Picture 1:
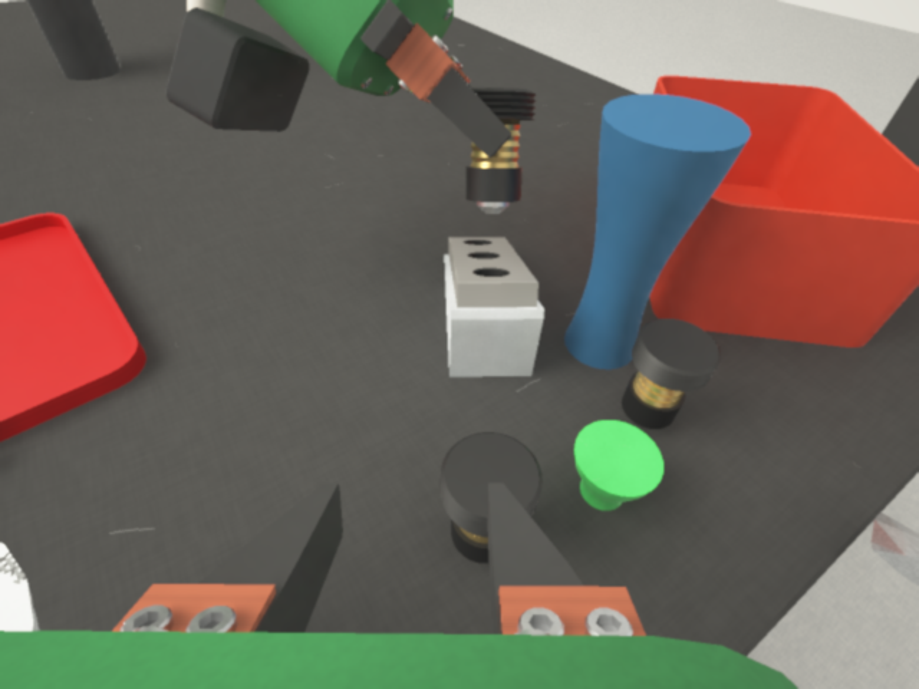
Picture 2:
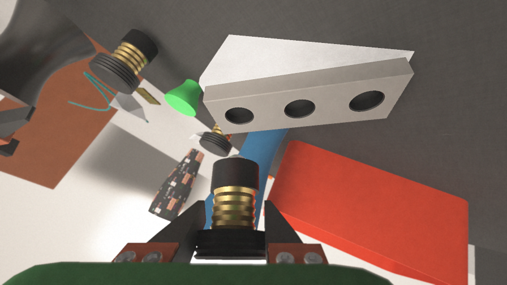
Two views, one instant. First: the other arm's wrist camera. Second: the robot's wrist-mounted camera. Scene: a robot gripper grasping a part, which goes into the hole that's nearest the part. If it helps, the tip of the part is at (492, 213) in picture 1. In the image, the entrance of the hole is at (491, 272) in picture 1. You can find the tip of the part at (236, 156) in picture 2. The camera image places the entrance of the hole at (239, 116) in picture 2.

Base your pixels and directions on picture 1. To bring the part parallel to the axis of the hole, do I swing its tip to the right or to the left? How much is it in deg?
0°
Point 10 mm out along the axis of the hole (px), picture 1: (492, 250)
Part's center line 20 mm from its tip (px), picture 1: (494, 164)
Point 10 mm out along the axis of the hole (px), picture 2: (238, 130)
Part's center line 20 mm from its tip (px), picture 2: (234, 193)
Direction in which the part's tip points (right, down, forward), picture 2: [0.01, -0.88, 0.48]
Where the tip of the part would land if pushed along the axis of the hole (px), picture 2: (238, 116)
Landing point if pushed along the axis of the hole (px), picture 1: (490, 272)

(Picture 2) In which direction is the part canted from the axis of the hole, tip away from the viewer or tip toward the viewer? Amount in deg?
0°
